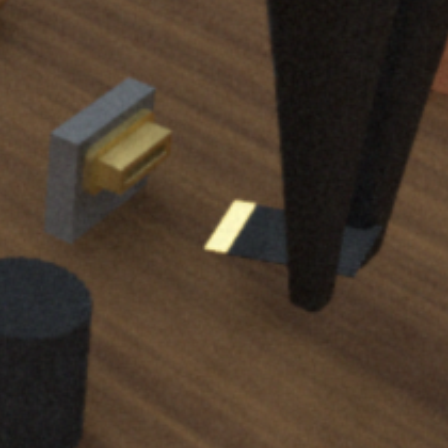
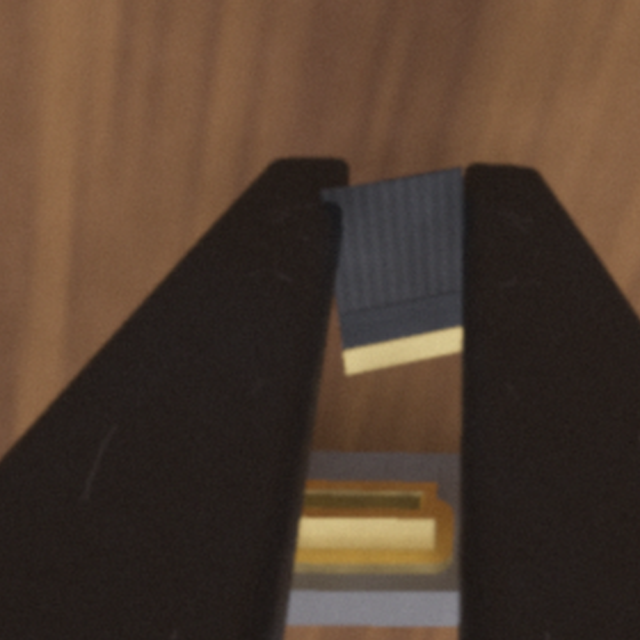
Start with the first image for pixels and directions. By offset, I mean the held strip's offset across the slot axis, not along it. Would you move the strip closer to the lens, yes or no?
No
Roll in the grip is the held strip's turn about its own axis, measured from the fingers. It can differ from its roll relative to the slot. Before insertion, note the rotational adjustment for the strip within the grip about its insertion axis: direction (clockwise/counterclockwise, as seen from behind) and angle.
Clockwise, 14°
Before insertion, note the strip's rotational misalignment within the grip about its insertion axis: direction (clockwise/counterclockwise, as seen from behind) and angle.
Counterclockwise, 14°
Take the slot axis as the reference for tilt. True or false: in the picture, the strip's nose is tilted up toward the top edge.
False
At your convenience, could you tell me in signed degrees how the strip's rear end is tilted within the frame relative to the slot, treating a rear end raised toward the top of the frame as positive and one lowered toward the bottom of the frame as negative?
+12°
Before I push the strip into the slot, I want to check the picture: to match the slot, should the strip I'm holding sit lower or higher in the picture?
higher
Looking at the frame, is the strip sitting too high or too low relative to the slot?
Too low
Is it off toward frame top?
No
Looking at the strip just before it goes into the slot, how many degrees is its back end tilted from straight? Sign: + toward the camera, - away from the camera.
+5°
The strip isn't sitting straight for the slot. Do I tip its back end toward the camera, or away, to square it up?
Away
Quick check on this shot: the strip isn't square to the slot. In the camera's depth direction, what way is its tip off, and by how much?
Away from the camera, 5°
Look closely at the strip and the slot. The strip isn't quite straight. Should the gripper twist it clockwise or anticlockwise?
clockwise
